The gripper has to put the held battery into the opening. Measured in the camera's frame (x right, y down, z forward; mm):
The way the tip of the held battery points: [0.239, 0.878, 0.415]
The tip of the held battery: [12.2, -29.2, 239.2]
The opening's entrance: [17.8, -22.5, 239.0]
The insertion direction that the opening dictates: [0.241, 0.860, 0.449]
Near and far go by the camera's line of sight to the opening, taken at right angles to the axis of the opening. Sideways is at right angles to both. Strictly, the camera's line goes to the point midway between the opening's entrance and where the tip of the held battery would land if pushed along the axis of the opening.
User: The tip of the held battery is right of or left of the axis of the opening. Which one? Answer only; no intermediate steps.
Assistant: left
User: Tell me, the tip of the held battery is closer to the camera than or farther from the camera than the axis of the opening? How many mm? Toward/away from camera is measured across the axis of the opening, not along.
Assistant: farther, 3 mm
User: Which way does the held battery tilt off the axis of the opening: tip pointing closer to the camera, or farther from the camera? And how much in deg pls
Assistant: closer, 2.2 degrees
